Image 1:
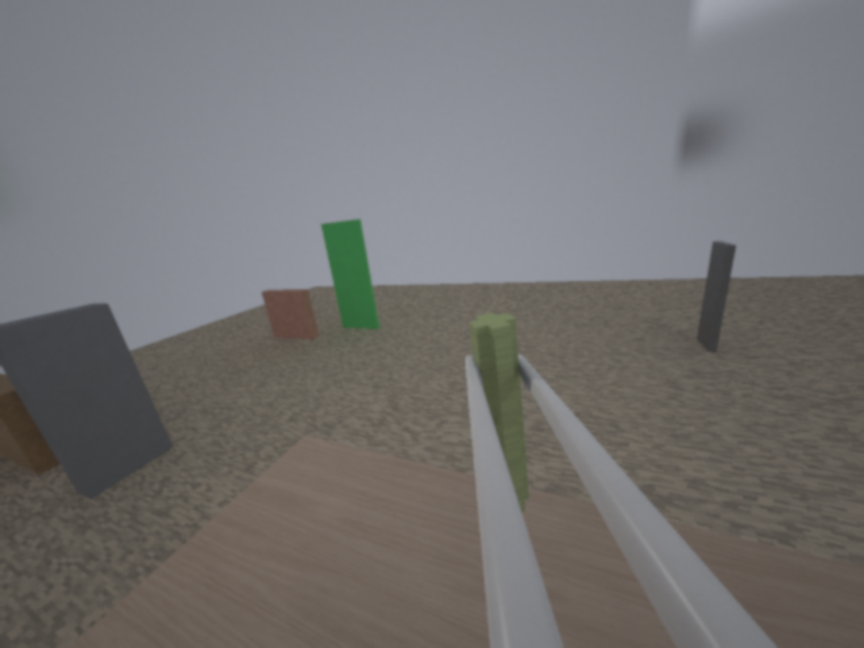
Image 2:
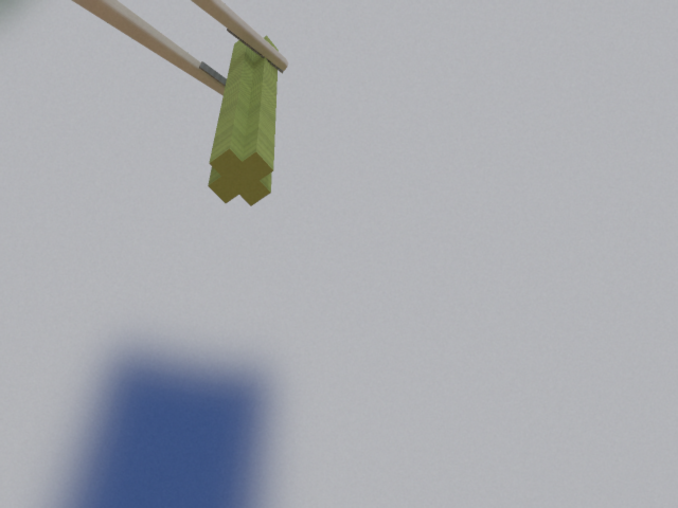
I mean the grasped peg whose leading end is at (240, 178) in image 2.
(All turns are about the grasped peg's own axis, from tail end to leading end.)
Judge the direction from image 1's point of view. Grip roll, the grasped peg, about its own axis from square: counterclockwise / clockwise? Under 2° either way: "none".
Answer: Counterclockwise

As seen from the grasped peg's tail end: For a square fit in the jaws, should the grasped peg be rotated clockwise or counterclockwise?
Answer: Clockwise

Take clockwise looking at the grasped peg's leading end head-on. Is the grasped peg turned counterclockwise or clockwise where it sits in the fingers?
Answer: Clockwise
